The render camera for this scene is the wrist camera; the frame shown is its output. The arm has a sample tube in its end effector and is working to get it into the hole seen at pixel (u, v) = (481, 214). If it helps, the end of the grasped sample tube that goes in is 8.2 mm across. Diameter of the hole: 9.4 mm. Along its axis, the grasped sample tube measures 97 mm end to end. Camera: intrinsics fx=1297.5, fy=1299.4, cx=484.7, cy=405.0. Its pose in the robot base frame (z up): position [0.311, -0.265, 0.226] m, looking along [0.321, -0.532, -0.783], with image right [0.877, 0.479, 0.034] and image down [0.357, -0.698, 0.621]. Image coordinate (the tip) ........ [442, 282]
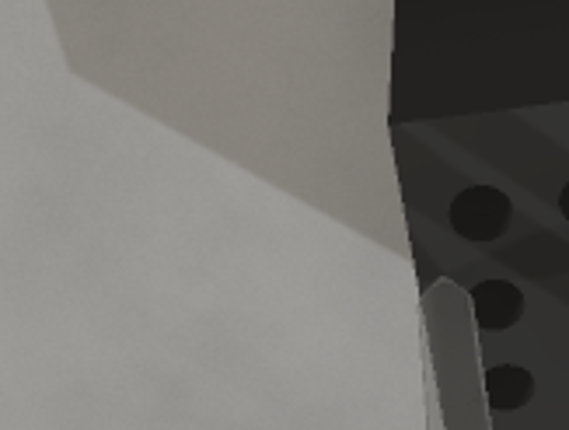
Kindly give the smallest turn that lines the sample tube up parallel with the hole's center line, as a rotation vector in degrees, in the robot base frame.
[4, -1, 0]
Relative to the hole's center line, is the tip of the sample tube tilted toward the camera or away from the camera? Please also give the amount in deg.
3° away
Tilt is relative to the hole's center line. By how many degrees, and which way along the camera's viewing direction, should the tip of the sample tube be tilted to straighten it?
3° toward the camera
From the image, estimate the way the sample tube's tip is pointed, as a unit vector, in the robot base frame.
[-0.02, -0.07, -1.00]
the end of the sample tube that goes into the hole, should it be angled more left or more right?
right
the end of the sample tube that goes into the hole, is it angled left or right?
left
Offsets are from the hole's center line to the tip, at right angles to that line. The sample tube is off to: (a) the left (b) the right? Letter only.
a
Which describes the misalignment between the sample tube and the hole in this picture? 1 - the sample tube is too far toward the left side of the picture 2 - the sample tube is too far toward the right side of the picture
1
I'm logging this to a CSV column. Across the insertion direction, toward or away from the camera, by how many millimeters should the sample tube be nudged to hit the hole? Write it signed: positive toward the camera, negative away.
11.4
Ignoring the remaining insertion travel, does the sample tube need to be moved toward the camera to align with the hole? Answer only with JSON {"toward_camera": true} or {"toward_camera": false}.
{"toward_camera": true}
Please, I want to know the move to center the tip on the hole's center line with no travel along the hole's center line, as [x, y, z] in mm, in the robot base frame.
[-0.4, 12.9, 0.0]
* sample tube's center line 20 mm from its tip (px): [450, 354]
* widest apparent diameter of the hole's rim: 65 px
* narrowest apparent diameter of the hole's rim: 56 px
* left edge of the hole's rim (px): [448, 215]
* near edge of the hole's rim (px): [480, 185]
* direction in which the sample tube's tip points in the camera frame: [-0.08, -0.58, 0.81]
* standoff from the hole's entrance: 0.2 mm
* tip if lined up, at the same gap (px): [481, 214]
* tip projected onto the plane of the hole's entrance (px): [442, 281]
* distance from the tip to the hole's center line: 12.9 mm
